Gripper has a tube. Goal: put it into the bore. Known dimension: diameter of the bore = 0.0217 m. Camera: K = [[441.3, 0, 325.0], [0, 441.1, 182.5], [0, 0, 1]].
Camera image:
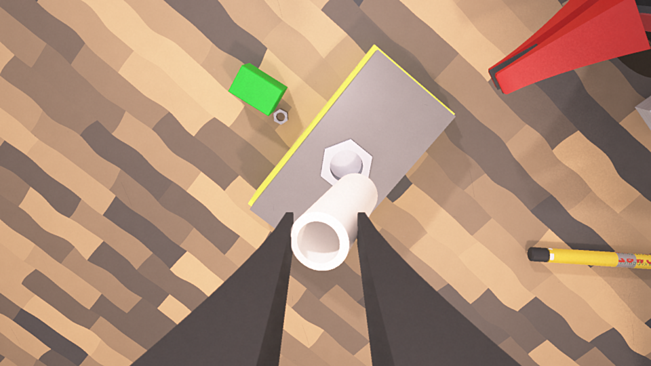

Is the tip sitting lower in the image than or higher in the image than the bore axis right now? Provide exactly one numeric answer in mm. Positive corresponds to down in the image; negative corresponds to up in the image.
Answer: -2.3

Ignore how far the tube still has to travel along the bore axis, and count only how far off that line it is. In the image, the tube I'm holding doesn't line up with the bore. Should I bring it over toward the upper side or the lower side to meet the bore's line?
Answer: lower

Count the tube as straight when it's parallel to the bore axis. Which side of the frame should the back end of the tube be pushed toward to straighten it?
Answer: Right

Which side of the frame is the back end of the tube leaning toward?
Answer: Left

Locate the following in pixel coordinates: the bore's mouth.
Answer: (346, 166)

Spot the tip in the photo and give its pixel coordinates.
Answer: (355, 194)

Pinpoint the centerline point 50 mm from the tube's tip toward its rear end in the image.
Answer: (328, 229)

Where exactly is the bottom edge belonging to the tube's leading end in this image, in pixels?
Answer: (355, 216)

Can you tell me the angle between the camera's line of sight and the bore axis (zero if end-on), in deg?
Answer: 12°

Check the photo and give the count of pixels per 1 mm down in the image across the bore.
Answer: 1.5

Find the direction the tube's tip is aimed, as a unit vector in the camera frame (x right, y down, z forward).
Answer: [0.26, -0.23, 0.94]

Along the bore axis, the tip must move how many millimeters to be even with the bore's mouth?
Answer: Unclear from nearly end-on: probably 74 to 103 mm. A side view would help.

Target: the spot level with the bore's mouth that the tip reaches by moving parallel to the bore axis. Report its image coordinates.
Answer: (347, 163)

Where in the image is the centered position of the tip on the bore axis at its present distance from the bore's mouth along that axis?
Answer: (354, 199)
